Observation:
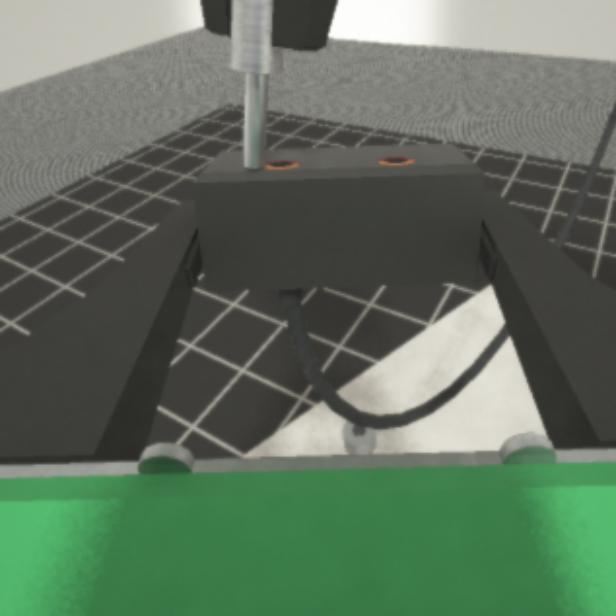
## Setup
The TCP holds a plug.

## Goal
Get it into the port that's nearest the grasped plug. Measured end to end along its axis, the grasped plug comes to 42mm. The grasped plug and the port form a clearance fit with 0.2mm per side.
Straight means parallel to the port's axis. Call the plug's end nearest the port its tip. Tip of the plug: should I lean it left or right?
Right.
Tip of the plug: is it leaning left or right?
Left.
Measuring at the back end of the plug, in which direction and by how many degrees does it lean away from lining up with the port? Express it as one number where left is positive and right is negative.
-7°
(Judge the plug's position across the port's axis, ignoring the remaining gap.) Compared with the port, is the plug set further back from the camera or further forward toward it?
Further forward
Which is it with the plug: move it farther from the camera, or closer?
Move it farther from the camera, 3 mm.
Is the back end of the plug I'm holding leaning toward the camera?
Yes.
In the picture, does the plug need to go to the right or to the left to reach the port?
It needs to go to the right.
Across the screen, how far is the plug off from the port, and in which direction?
5 mm to the left
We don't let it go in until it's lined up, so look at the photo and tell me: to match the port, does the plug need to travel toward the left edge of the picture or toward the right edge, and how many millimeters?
Toward the right edge, 5 mm
